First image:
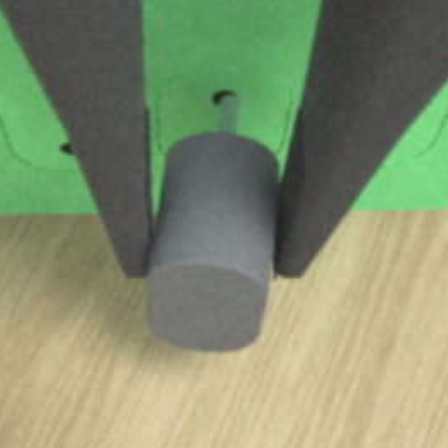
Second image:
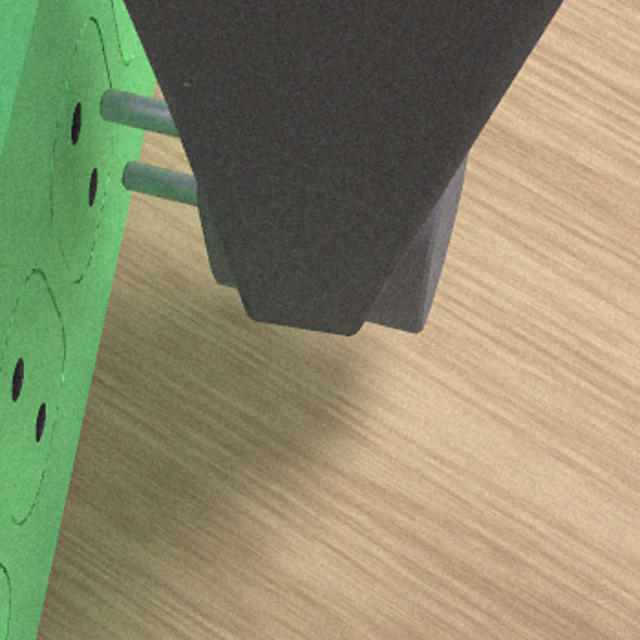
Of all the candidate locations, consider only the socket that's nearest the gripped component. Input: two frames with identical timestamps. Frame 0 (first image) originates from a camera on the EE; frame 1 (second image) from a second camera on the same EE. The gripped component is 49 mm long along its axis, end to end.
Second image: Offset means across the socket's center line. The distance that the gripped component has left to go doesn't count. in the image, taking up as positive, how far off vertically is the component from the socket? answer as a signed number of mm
+3 mm

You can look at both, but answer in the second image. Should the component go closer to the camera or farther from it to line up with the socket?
Farther

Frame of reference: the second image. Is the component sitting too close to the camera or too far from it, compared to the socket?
Too close

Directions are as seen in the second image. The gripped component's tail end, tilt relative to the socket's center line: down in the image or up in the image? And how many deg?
4.3° down

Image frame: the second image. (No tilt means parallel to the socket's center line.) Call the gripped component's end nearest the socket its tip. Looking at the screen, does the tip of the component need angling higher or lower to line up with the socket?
Lower

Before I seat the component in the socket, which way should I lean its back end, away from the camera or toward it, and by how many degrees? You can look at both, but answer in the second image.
Away from the camera, by 6.8 degrees.

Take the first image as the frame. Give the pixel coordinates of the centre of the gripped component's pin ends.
(227, 128)

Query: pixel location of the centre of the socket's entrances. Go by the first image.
(222, 123)

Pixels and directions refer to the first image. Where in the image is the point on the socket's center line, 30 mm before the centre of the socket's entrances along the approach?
(224, 235)

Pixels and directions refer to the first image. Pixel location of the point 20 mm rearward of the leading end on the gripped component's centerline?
(218, 200)

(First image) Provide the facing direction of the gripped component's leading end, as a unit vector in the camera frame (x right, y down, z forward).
[0.12, -0.93, 0.33]

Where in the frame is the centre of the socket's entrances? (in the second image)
(85, 157)

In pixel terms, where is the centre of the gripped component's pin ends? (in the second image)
(115, 140)

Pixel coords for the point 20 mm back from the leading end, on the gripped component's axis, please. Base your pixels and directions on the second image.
(249, 172)

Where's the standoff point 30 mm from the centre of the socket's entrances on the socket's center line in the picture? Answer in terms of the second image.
(287, 188)

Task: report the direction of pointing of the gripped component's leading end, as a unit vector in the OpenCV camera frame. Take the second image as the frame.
[-0.95, -0.26, 0.14]

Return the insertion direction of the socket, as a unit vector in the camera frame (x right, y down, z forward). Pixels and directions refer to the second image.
[-0.99, -0.16, 0.05]

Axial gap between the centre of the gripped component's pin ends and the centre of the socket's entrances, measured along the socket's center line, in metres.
0.005 m

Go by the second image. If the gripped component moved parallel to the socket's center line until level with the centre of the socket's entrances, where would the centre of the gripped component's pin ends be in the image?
(82, 135)

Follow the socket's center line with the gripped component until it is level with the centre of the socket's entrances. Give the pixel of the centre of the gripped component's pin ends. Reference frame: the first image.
(227, 111)

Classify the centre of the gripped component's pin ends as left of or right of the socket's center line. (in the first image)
Right
